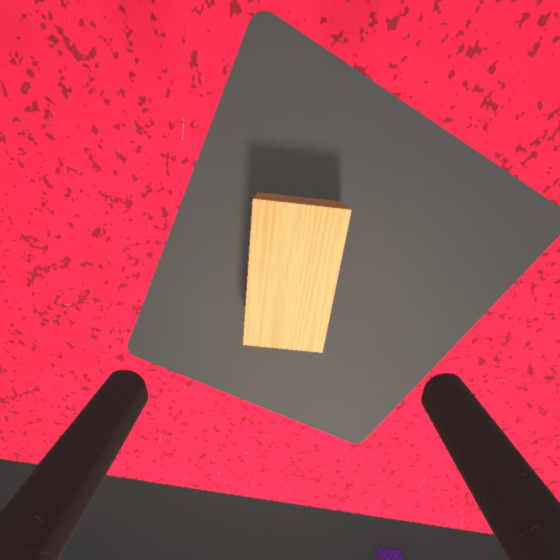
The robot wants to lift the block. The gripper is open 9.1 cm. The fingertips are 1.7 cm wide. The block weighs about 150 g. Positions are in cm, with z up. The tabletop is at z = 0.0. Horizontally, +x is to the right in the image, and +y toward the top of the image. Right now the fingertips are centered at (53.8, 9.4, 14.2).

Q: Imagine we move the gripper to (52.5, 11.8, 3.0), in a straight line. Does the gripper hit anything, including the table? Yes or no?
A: Yes

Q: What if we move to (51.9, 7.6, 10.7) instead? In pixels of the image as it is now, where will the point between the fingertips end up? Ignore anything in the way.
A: (244, 362)

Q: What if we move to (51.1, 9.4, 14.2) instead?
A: (204, 387)
